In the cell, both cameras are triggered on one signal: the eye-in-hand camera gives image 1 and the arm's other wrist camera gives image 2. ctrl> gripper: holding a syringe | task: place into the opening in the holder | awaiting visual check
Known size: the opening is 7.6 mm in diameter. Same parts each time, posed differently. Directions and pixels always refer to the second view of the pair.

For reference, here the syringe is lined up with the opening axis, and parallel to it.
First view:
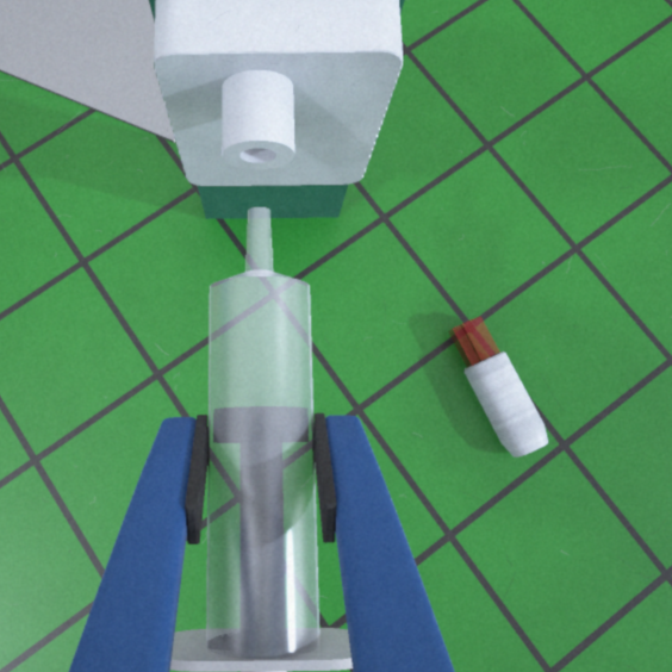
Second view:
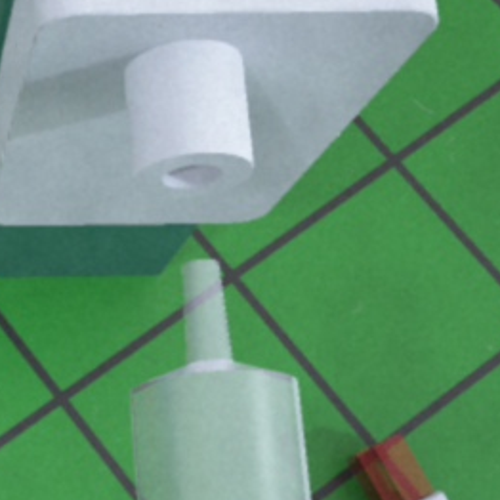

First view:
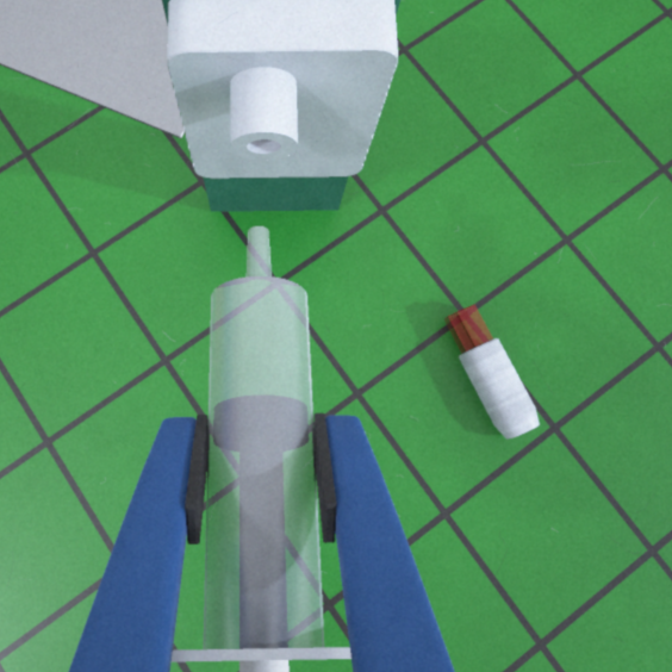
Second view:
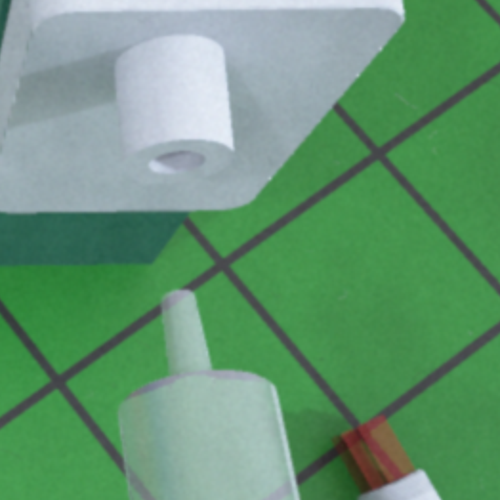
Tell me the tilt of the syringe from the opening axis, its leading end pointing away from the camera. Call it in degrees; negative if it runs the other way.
13
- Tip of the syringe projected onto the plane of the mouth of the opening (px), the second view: (166, 163)
